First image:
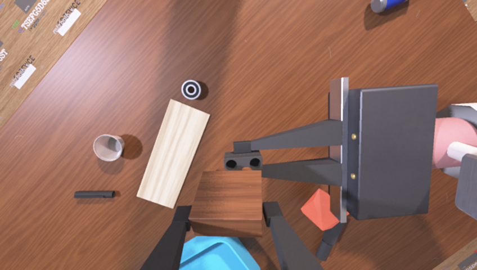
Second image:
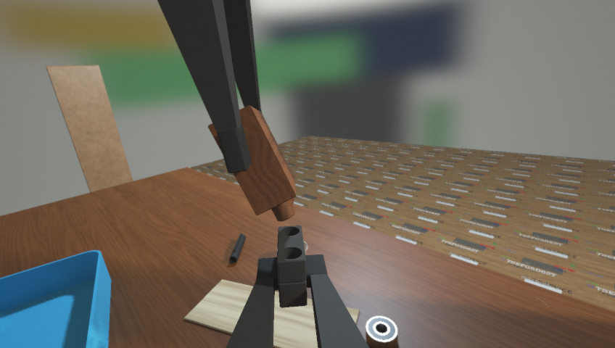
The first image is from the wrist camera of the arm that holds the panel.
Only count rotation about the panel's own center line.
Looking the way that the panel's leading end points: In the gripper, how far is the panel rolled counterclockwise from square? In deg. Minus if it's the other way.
6

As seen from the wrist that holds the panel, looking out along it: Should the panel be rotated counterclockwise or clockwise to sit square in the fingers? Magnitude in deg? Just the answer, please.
Clockwise, 6°

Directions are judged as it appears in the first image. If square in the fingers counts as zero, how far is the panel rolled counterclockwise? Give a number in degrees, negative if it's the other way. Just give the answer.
6

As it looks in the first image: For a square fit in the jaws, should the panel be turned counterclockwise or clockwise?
Clockwise
